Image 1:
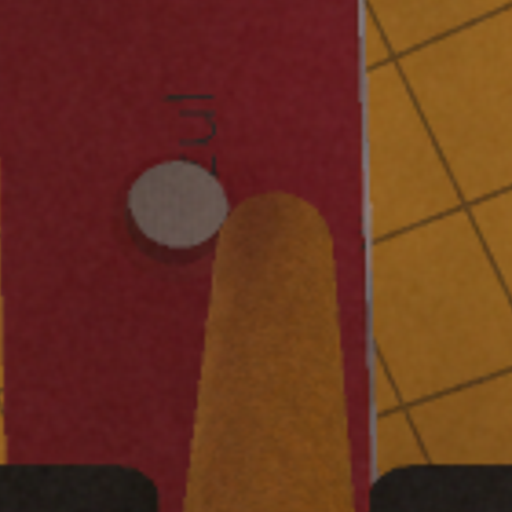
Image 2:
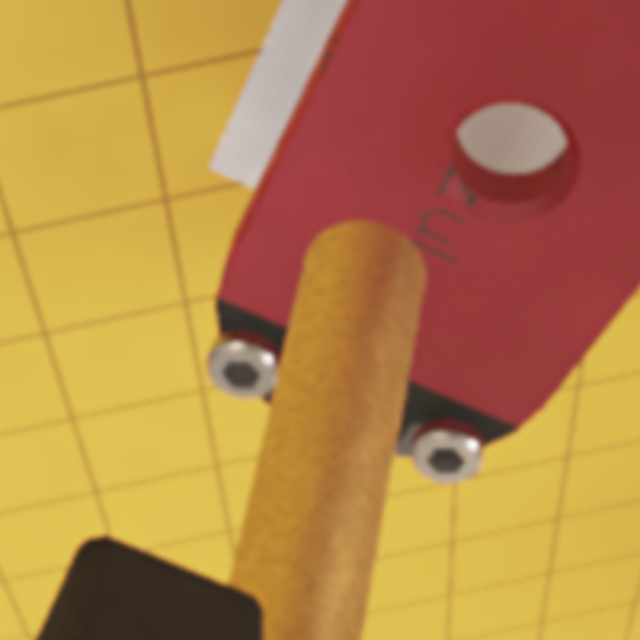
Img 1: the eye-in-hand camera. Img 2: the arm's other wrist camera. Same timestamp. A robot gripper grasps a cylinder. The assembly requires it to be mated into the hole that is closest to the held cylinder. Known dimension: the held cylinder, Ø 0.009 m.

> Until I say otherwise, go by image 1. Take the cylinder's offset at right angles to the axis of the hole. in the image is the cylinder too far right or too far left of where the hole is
too far right
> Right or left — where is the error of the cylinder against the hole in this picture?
Right
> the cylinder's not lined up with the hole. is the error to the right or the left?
to the right
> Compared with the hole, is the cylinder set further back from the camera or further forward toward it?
Further forward
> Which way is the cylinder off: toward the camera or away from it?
Toward the camera, 4 mm.
